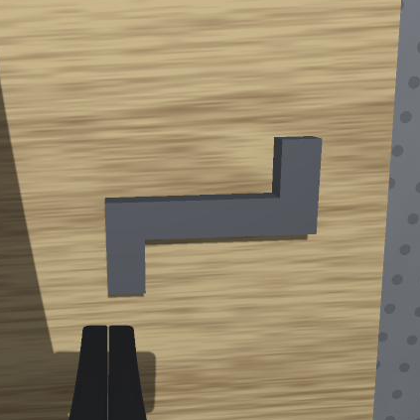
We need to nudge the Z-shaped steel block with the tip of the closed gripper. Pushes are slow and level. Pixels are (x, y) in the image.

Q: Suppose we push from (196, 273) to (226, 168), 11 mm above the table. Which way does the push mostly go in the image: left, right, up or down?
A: up

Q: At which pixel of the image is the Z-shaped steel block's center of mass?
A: (209, 215)

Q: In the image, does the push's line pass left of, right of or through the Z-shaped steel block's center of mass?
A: Through it

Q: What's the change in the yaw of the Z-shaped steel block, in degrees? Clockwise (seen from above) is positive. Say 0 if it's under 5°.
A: 0
